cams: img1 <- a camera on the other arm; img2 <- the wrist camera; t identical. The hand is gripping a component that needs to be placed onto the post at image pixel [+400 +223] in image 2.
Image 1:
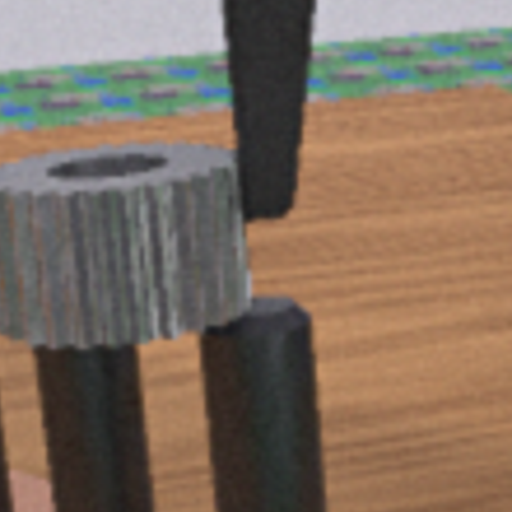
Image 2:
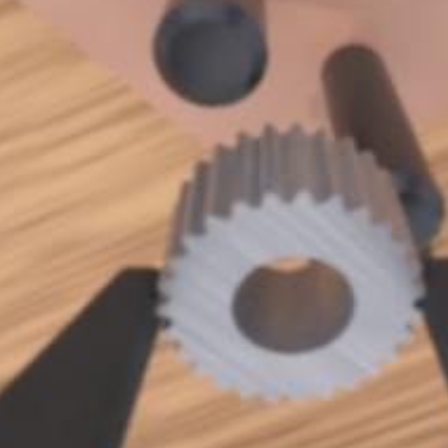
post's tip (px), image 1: (253, 305)
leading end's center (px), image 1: (123, 312)
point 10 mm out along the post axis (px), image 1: (245, 223)
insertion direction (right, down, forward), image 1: [0.08, 0.95, 0.31]
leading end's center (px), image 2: (288, 226)
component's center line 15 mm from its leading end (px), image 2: (293, 293)
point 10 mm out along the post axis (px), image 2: (413, 264)
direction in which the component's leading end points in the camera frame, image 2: [-0.11, -0.52, 0.85]
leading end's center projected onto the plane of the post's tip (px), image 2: (288, 226)
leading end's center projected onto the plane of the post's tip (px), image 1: (123, 313)
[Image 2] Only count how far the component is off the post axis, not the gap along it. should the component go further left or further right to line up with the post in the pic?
further right
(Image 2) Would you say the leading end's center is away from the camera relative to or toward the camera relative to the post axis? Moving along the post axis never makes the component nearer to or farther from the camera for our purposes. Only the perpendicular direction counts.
toward
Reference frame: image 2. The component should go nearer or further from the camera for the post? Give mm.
Further, 3.1 mm.
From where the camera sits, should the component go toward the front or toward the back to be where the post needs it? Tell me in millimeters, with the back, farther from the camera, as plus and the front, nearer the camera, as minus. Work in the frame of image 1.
-1.9 mm
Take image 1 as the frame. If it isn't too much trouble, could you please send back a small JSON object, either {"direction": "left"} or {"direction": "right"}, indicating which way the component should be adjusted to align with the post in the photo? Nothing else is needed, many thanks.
{"direction": "right"}
